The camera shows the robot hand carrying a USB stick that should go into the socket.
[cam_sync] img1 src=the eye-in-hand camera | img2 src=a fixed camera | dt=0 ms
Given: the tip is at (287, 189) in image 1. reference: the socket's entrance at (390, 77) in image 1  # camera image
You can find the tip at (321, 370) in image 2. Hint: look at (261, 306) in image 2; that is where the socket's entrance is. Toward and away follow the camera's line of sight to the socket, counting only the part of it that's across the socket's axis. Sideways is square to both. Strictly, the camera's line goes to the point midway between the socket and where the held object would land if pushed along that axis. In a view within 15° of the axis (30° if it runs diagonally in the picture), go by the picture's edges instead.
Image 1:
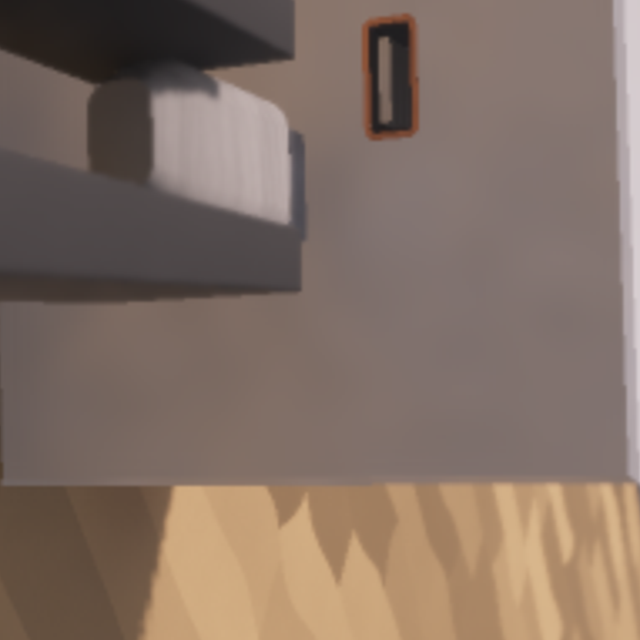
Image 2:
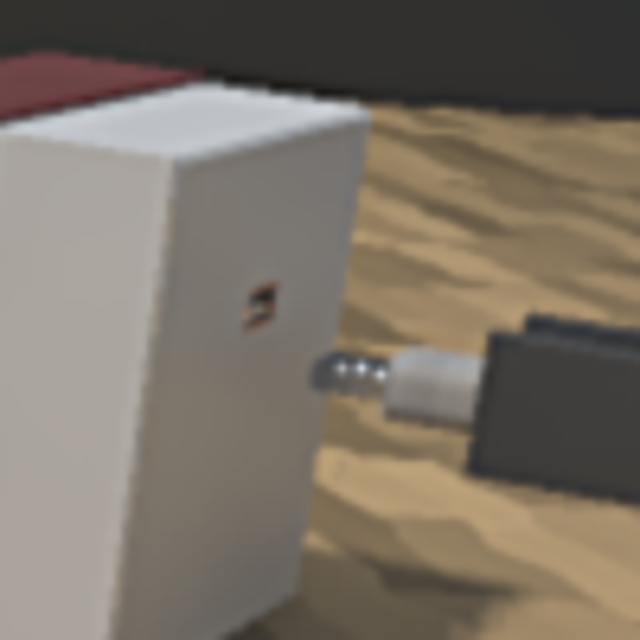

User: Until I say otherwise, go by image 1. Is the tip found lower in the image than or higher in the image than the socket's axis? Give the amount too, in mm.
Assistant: 16 mm lower
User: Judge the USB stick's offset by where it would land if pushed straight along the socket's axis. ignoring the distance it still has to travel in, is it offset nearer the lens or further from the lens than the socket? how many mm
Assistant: further from the lens, 3 mm
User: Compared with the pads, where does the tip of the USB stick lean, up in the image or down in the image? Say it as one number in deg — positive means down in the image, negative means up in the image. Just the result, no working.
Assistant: 0.0
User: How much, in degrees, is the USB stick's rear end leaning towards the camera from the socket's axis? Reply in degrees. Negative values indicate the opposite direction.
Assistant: 0.0
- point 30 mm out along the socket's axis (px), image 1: (294, 19)
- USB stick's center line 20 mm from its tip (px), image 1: (213, 165)
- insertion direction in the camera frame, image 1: [0.42, 0.01, 0.91]
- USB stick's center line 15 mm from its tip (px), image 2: (416, 386)
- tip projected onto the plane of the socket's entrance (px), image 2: (276, 362)
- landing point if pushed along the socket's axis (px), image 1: (310, 196)
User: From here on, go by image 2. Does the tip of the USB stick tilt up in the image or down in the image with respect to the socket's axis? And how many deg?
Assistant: 0.0°
